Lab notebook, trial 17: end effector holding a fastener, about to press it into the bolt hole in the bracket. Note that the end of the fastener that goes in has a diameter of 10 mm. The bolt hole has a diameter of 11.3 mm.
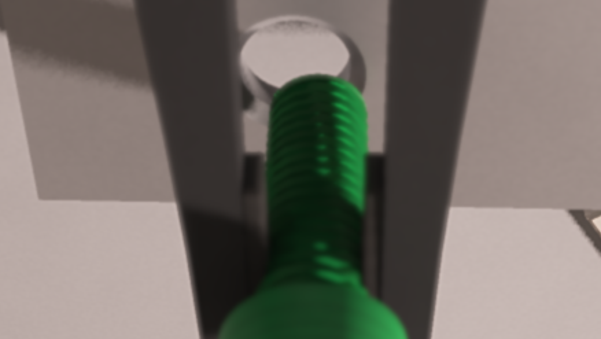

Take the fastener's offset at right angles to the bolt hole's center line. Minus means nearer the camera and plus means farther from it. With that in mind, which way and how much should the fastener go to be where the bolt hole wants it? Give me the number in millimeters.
-2 mm
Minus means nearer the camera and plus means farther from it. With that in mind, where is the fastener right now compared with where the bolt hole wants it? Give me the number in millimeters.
+2 mm
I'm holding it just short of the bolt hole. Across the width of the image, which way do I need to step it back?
To the left.
